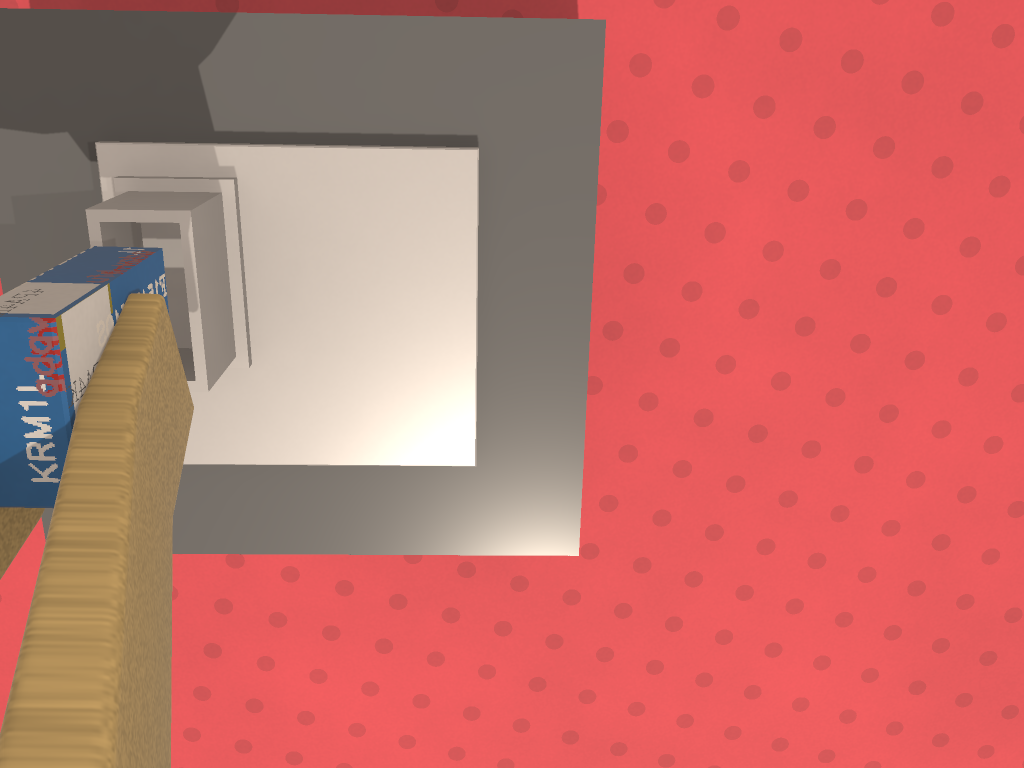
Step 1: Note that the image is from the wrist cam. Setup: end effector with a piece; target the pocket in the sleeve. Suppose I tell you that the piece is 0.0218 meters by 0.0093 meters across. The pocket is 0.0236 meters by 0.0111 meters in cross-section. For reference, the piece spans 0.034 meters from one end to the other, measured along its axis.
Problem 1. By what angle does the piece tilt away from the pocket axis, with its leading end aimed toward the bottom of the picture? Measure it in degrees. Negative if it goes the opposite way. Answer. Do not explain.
0

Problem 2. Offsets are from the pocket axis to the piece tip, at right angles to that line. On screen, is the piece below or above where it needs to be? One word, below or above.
below

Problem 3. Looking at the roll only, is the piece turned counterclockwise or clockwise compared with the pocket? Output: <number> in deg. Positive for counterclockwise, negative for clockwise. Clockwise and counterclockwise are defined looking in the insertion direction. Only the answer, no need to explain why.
-1

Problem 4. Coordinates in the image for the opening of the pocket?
(149, 303)

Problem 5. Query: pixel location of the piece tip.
(137, 323)

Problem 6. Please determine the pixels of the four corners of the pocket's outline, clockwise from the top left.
(99, 221), (179, 222), (195, 381), (120, 380)

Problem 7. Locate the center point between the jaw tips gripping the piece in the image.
(109, 354)

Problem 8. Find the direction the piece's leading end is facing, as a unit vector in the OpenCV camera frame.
[-0.01, -0.35, 0.94]

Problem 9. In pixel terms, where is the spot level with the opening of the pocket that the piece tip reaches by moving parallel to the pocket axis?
(150, 312)
